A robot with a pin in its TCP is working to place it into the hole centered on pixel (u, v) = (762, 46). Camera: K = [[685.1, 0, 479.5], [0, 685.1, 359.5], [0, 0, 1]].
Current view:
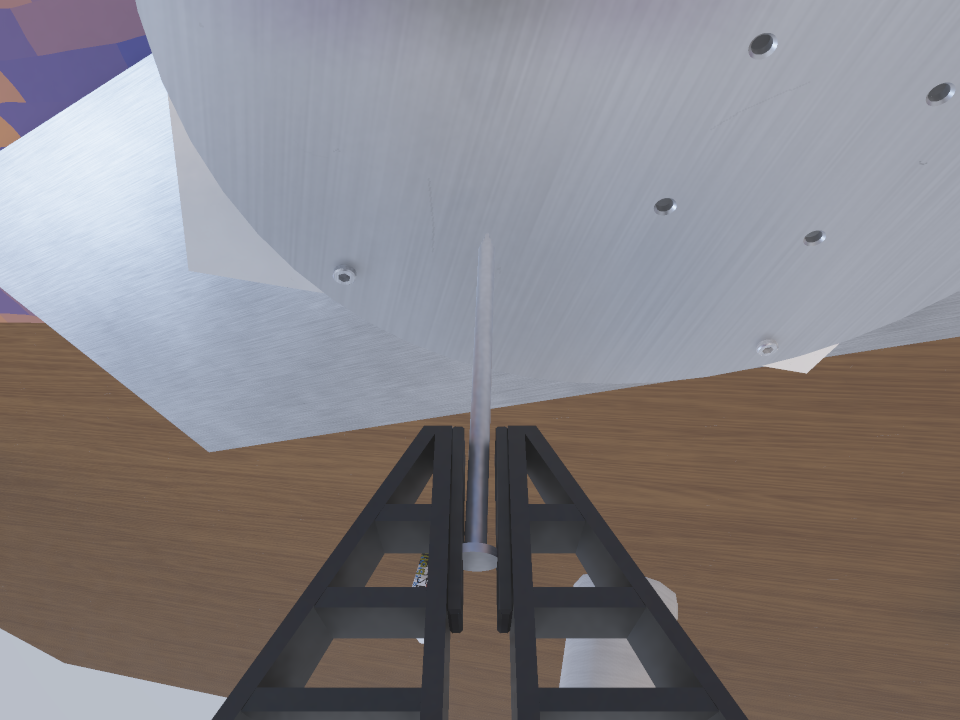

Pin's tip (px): (487, 233)
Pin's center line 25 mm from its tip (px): (482, 361)
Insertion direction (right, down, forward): [0.00, -0.80, 0.60]
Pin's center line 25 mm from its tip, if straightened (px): (488, 364)
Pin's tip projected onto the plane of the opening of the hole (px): (486, 165)
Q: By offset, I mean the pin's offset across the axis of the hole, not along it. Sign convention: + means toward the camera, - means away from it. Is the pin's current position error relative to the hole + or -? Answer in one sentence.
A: The error is -.
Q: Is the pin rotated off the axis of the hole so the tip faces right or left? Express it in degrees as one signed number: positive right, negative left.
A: 1
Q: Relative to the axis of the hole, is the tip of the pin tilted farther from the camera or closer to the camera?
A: Farther
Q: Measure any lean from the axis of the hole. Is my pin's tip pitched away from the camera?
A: Yes.
